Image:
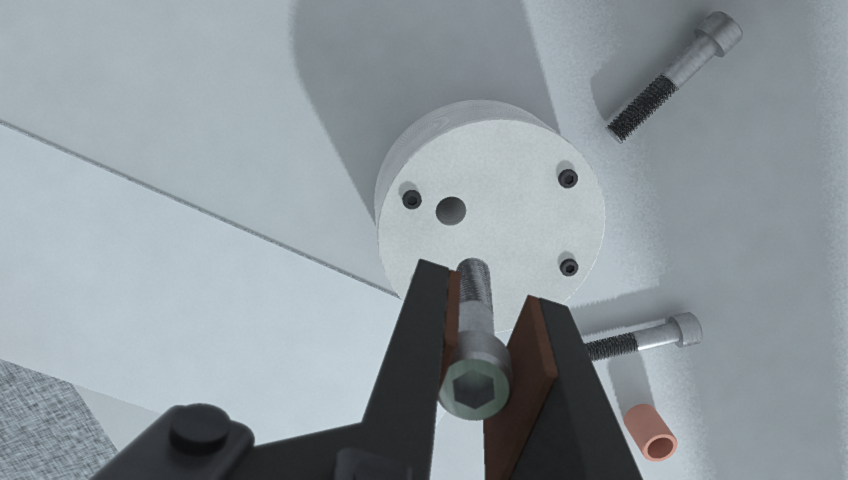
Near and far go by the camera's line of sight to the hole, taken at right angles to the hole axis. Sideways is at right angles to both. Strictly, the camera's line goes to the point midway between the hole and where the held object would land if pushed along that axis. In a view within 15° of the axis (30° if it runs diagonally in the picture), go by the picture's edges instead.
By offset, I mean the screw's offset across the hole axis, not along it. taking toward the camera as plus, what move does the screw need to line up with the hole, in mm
-0.8 mm

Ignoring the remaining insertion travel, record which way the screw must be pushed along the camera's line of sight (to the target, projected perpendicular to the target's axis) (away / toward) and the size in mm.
Away, 0.8 mm

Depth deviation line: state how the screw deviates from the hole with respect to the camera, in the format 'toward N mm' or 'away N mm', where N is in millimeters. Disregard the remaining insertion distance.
toward 0.8 mm

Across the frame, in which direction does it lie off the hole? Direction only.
left

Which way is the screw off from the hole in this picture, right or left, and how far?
Left, 0.9 mm

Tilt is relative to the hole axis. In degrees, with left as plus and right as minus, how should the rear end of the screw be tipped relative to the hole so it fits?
-8°

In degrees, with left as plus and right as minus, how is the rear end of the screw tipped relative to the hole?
+8°

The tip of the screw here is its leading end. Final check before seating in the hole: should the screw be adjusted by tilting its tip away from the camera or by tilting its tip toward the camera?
It should be adjusted by tilting its tip 7° toward the camera.

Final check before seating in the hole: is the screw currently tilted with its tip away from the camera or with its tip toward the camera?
It is tilted with its tip 7° away from the camera.
